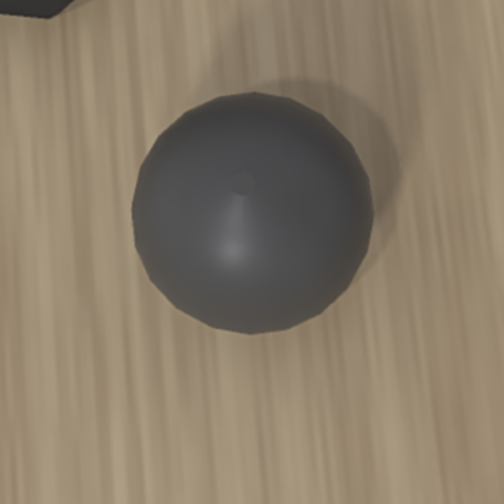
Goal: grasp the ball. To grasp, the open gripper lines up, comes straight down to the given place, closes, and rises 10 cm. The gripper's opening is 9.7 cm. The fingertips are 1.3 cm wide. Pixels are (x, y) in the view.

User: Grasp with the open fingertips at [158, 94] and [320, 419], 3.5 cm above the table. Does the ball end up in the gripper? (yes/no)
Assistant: yes
